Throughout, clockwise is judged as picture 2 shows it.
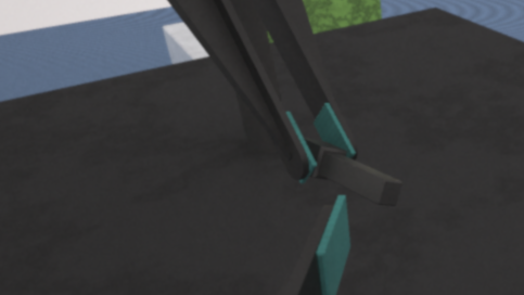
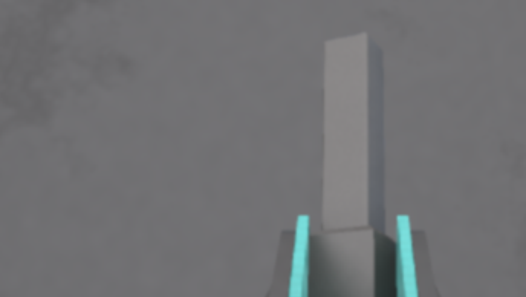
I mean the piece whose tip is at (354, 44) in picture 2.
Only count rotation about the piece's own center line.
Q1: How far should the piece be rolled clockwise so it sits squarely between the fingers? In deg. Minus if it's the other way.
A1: +23

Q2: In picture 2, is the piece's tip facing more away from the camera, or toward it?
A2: away

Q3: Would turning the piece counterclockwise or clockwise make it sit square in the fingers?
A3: clockwise
